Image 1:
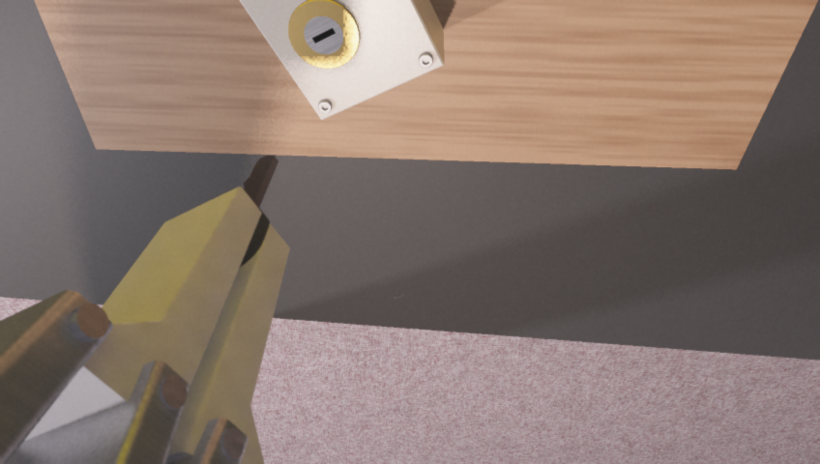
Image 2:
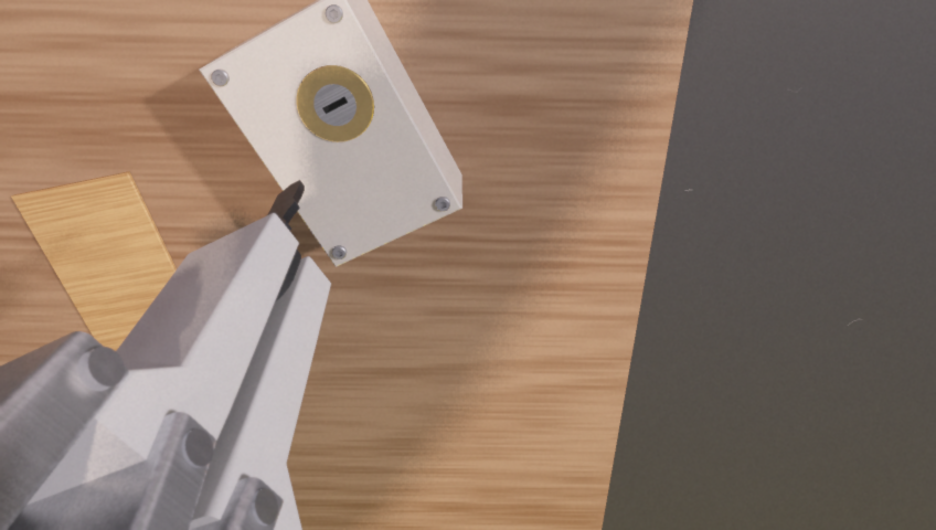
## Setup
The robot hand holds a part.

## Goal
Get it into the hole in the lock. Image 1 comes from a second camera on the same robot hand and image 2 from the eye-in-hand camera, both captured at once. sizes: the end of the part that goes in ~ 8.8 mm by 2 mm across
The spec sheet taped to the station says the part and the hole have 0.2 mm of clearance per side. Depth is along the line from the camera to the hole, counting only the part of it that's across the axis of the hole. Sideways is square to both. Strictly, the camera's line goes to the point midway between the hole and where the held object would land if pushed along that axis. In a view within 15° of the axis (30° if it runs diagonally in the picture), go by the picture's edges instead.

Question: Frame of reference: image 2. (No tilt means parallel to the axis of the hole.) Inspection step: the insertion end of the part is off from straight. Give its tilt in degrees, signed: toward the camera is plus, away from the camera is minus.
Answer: 6°
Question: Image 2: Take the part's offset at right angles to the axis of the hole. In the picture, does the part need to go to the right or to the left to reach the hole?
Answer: It needs to go to the left.
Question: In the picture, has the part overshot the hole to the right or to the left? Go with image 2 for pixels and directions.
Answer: It has overshot to the right.
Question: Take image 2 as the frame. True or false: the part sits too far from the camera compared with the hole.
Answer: False
